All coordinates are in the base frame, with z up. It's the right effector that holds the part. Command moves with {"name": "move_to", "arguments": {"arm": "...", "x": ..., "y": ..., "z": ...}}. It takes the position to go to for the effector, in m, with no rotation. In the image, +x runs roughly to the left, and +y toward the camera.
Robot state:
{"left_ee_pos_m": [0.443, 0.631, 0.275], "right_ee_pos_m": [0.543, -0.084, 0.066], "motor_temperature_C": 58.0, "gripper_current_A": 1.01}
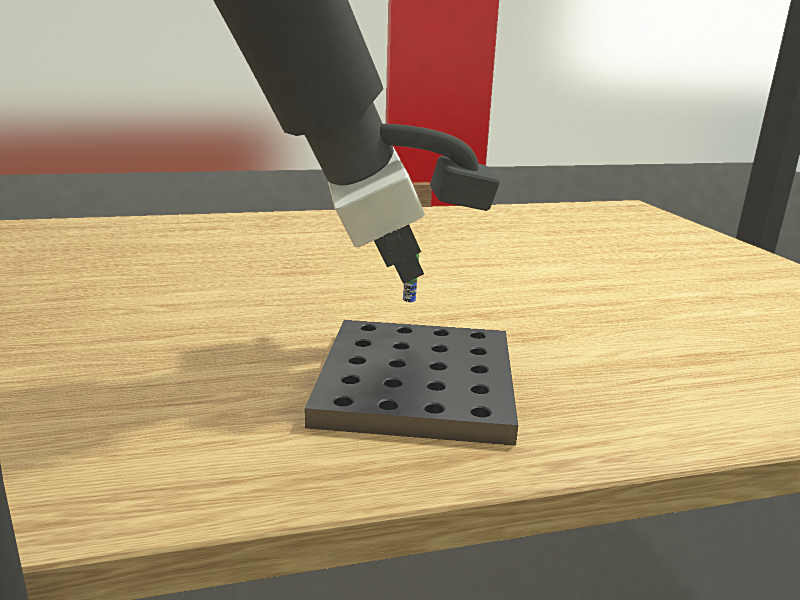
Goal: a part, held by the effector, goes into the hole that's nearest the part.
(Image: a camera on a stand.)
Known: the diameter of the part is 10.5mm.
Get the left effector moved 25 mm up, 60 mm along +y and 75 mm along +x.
{"name": "move_to", "arguments": {"arm": "left", "x": 0.518, "y": 0.691, "z": 0.300}}
